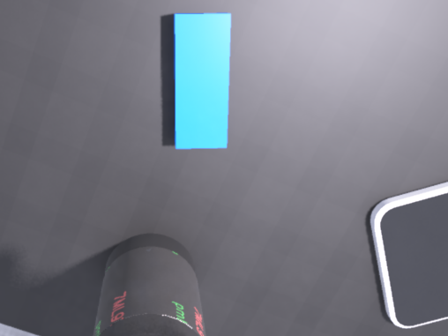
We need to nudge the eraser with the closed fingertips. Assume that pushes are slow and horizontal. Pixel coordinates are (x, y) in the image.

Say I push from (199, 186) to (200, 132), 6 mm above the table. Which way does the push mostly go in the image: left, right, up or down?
up

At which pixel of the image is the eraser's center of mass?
(200, 81)

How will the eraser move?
It slides along with almost no turn.
